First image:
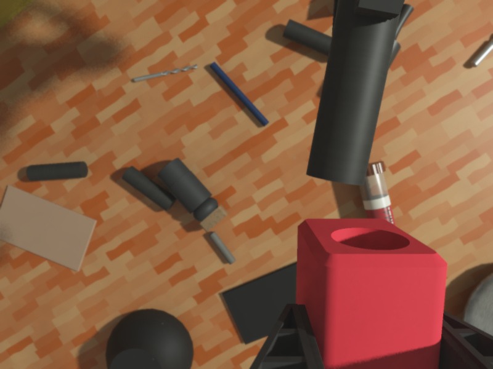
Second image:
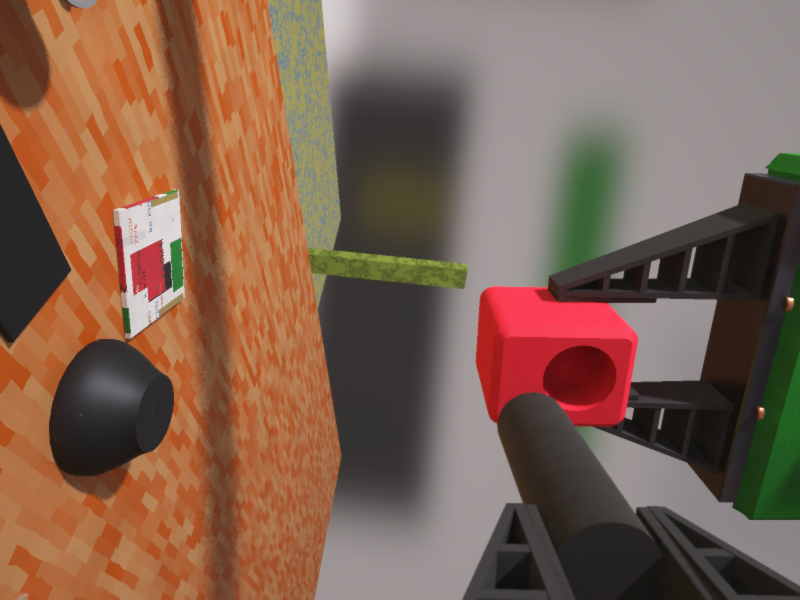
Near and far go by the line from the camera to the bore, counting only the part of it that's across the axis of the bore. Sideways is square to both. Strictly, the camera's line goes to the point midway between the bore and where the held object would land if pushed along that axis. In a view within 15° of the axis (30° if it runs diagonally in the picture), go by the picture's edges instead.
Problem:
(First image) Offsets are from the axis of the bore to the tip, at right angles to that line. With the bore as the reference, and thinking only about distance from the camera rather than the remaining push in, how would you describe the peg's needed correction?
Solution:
Closer to the camera
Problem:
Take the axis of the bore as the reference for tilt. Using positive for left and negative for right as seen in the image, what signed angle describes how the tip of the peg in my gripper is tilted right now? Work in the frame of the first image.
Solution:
9°
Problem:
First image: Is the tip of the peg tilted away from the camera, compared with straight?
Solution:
No
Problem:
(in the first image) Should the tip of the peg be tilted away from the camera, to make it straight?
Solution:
Yes
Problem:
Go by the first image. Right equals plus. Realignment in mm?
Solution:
10 mm
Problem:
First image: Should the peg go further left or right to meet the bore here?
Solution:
right
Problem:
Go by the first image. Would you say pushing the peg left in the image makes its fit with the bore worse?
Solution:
Yes
